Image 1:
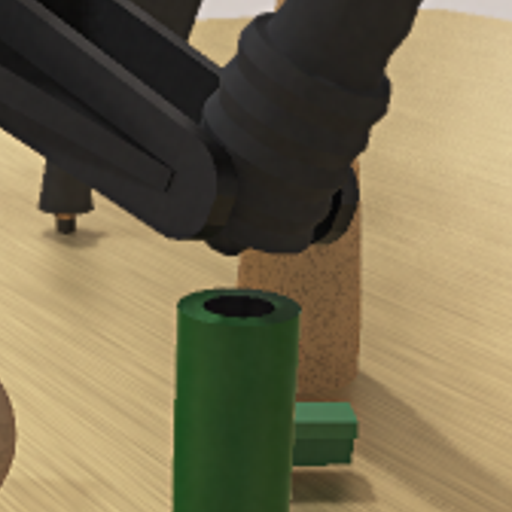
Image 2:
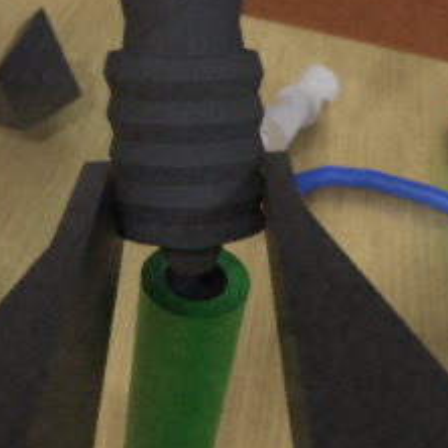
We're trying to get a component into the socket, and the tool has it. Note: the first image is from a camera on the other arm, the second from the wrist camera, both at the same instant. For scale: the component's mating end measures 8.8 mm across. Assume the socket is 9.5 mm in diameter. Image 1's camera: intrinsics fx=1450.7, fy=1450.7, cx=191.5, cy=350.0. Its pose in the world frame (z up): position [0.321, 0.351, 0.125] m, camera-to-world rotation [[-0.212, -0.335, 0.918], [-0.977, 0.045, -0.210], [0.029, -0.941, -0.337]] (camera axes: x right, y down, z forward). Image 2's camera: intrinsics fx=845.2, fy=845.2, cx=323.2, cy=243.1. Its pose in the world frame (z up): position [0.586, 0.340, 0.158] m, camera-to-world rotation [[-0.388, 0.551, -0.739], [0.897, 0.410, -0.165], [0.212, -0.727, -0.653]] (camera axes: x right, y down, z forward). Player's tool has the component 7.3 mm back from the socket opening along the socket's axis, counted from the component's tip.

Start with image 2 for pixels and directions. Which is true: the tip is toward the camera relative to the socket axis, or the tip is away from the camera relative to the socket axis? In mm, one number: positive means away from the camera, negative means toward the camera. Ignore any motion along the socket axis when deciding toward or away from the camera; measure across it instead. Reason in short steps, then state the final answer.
Image 2: tip at (192,267), socket at (196,278)
Image 1: tip at (221,243), socket at (239,306)
Let g be the gap along the axis, d the offset away from image 2's camera, and s the offset to the right in image 2
s ≈ -0.7 mm
In image 2 it looks 1.4 mm out along the axis: 0.71 g + 0.71 d = 1.4
In image 1 it looks 8.4 mm out along the axis: 0.95 g - 0.24 d - 0.19 s = 8.4
Solving: g = 7.3 mm, d = -5.4 mm
Answer: -5.4
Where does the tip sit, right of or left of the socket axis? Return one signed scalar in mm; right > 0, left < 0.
-0.7
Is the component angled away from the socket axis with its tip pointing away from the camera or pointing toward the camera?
toward
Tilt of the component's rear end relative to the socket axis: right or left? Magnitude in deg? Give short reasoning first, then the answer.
Tip at (192,267)
30 mm back along its center line: (184,52)
If it were straight, that would be at (220,89)
The difference has a component of 44.6 px left
At about 8.09 px/mm, that's 44.6 / 8.09 = 5.5 mm
Its rear end leans asin(5.5 / 30) = 11° that way, so its tip points right
Answer: left, 11°
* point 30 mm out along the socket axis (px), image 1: (248,82)
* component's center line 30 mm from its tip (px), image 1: (323,55)
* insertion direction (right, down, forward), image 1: [-0.03, 0.94, 0.34]
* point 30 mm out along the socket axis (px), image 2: (222,116)
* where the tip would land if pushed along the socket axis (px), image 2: (187,302)
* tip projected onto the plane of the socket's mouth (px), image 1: (219,295)
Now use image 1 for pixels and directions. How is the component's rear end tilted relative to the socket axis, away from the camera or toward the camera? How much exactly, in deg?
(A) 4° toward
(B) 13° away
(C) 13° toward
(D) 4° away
C
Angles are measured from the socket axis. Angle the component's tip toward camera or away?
toward
